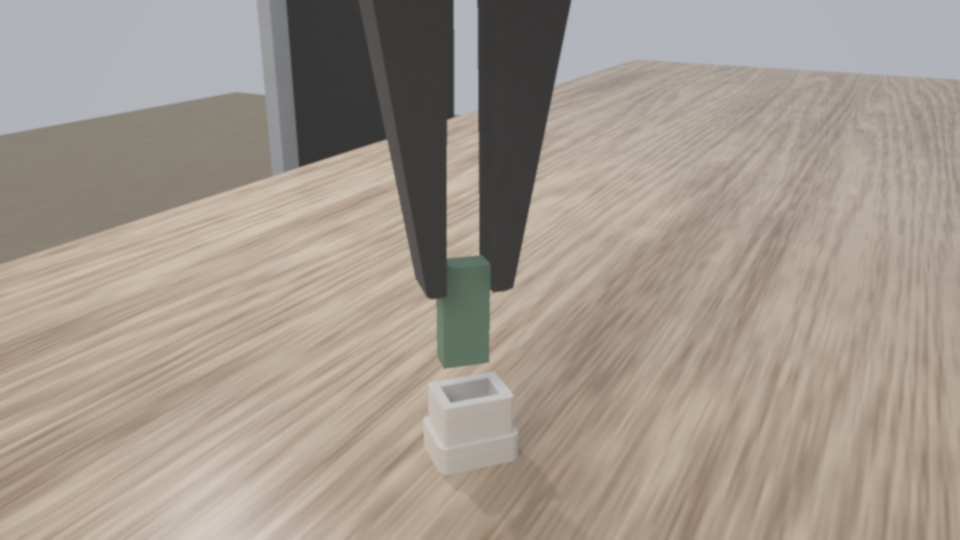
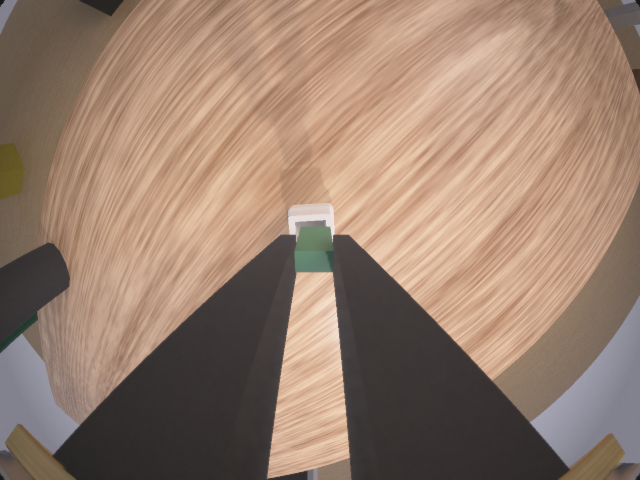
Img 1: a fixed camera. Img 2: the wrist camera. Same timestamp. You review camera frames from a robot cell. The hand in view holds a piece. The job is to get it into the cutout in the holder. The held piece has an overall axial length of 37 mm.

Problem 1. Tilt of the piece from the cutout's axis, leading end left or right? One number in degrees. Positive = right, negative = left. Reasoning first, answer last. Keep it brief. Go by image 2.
Leading end at (315, 235)
30 mm back along its center line: (314, 255)
If it were straight, that would be at (314, 255)
The difference has a component of 0.1 px left
At about 2.26 px/mm, that's 0.1 / 2.26 = 0.0 mm
Its tail end leans asin(0.0 / 30) = 0° that way
Answer: 0
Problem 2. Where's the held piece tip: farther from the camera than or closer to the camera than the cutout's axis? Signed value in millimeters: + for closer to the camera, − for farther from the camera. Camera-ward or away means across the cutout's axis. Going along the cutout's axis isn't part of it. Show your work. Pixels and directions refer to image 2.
Image 2: leading end at (315, 235), cutout at (310, 230)
Image 1: leading end at (462, 359), cutout at (470, 389)
Let g be the gap along the axis, d the offset away from image 2's camera, and s the offset to the right in image 2
s ≈ 3.0 mm
In image 2 it looks 2.1 mm out along the axis: 0.29 g + 0.96 d - 0.03 s = 2.1
In image 1 it looks 10.5 mm out along the axis: 0.87 g + 0.49 d - 0.1 s = 10.5
Solving: g = 13.4 mm, d = -1.8 mm
Answer: +1.8
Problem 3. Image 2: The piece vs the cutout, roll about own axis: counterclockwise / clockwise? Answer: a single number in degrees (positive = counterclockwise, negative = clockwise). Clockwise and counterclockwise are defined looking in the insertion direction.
-3
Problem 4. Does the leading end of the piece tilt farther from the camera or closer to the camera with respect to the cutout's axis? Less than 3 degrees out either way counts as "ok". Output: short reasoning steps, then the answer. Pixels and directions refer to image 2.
Leading end at (315, 235)
30 mm back along its center line: (314, 255)
If it were straight, that would be at (314, 255)
The difference has a component of 0.0 px closer to the camera
At about 2.08 px/mm, that's 0.0 / 2.08 = 0.0 mm
Its tail end leans asin(0.0 / 30) = 0° that way
Answer: ok
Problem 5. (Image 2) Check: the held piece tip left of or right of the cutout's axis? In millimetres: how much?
Right, 3.0 mm
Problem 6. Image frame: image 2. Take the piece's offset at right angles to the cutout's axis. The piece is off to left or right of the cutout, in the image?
Right
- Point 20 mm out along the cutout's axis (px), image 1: (470, 339)
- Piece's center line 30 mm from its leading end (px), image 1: (462, 280)
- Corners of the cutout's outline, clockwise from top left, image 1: (440, 386), (488, 377), (500, 393), (450, 402)
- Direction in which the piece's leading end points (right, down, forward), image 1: [-0.01, 0.93, 0.36]
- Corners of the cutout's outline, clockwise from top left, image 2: (294, 222), (325, 220), (326, 239), (296, 240)
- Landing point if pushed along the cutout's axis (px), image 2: (315, 228)
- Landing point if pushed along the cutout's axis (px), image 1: (462, 393)
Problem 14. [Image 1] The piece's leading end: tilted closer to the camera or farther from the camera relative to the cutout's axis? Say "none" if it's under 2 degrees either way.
none
